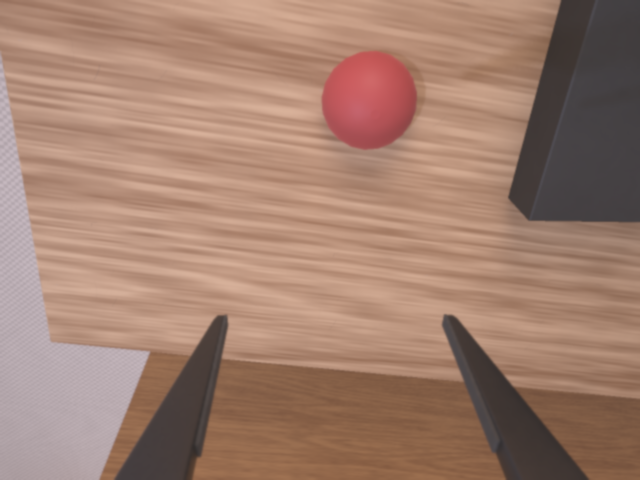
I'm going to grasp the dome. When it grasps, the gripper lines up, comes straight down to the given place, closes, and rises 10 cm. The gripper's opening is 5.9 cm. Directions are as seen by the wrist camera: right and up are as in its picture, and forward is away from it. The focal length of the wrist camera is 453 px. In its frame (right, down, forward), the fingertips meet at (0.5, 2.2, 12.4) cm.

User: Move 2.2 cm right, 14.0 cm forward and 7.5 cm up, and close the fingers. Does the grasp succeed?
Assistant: No
